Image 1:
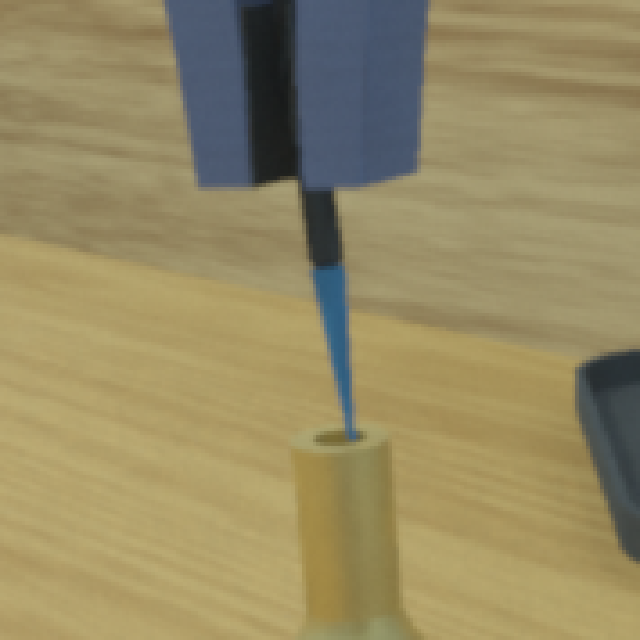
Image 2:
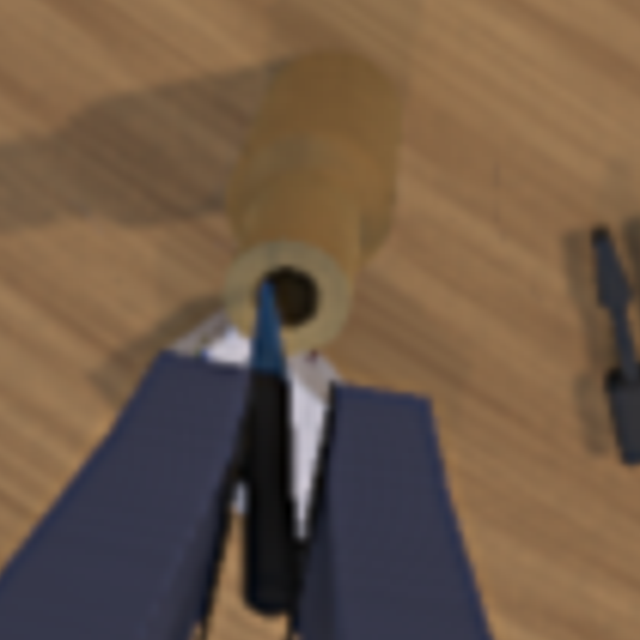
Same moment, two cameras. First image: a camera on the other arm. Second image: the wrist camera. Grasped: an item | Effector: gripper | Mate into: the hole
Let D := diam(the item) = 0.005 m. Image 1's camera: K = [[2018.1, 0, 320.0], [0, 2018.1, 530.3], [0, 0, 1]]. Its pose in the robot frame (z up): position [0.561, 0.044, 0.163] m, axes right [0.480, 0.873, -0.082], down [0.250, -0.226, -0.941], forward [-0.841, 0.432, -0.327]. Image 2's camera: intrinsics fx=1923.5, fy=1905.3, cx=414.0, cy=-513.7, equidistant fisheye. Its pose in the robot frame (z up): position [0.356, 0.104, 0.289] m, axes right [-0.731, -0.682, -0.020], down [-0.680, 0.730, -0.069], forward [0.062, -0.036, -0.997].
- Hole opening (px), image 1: [340, 437]
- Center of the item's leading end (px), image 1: [351, 439]
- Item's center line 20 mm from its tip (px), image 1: [332, 300]
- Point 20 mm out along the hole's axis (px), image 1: [328, 301]
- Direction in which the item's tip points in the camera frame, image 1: [0.14, 0.97, 0.20]
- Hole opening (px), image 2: [286, 298]
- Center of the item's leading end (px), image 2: [266, 286]
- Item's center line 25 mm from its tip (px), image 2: [267, 390]
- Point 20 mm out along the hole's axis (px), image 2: [270, 363]
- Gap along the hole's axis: 0 mm
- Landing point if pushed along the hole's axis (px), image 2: [266, 285]
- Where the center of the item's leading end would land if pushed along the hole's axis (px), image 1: [352, 441]
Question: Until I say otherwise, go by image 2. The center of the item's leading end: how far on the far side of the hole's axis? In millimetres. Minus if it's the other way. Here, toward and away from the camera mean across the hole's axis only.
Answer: -1
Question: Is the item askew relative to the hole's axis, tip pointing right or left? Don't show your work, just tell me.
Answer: Left
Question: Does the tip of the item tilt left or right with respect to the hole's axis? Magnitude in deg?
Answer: 7 degrees left
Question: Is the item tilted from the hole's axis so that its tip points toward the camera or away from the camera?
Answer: Toward
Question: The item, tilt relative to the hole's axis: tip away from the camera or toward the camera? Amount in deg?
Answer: 4 degrees toward
